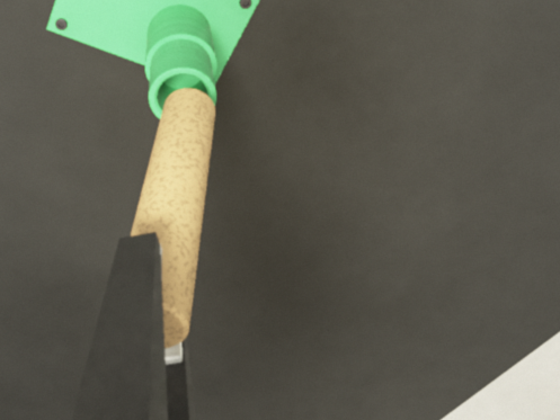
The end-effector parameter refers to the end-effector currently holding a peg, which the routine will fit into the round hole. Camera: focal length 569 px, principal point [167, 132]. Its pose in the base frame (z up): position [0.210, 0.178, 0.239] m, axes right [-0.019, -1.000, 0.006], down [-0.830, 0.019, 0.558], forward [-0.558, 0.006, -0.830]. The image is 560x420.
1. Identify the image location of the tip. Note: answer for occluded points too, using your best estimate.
[189, 109]
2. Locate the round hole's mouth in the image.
[182, 98]
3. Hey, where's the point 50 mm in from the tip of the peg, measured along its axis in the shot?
[171, 205]
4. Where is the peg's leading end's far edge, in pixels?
[190, 127]
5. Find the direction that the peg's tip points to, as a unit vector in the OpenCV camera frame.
[0.13, -0.58, 0.80]
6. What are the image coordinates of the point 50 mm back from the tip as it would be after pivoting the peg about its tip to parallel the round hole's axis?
[196, 201]
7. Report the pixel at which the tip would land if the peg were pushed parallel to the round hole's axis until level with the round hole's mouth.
[188, 97]
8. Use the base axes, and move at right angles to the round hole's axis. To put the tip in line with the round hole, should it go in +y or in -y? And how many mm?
+y, 2.3 mm
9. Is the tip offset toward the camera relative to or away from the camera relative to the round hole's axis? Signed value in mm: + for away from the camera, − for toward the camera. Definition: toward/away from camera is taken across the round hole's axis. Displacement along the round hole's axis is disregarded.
-0.3
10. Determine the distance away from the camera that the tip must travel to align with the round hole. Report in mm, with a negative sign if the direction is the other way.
0.3
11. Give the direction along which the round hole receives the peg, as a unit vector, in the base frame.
[0.00, 0.00, -1.00]
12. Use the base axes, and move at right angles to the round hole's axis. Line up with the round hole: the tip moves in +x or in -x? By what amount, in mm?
-x, 0.4 mm
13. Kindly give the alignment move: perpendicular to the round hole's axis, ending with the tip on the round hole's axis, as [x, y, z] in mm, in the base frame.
[-0.4, 2.3, 0.0]
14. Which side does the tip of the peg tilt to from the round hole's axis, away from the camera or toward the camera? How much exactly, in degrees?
Toward, 1°
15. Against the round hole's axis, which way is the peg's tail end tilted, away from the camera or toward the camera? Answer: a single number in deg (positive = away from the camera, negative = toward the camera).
1
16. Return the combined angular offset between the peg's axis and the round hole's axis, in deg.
8°
